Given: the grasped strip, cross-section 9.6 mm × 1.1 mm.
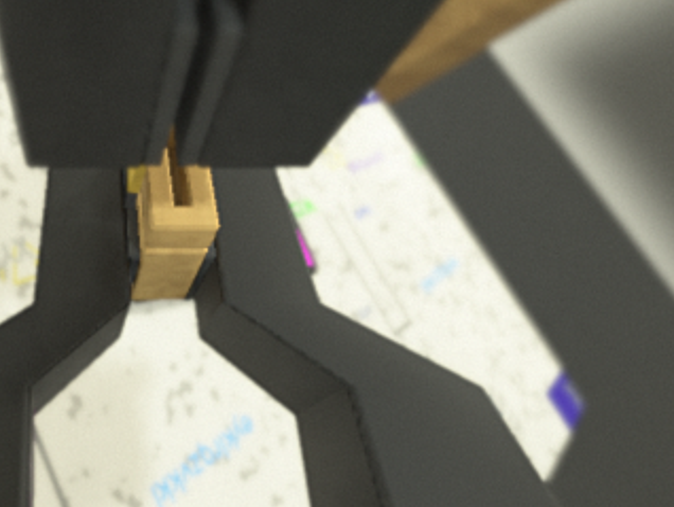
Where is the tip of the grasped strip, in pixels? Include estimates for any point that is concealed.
[129, 170]

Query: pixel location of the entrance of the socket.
[177, 165]

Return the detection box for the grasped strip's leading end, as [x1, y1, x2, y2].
[123, 133, 134, 208]

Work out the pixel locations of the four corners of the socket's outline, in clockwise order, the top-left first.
[164, 128], [180, 128], [190, 205], [174, 205]

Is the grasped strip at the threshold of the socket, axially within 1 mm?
yes

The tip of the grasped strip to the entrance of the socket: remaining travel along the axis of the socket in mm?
0.4 mm

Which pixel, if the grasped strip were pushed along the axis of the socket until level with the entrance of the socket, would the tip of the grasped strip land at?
[128, 172]

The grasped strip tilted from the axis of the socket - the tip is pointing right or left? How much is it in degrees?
left, 2.3°

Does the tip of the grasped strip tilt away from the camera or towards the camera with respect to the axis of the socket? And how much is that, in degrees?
away, 2.8°

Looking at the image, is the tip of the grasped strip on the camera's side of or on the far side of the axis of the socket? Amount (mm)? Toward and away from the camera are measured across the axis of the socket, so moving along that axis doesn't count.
camera's side, 2.5 mm

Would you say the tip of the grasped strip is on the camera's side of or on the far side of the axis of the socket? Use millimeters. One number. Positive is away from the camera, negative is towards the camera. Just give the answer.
-2.5
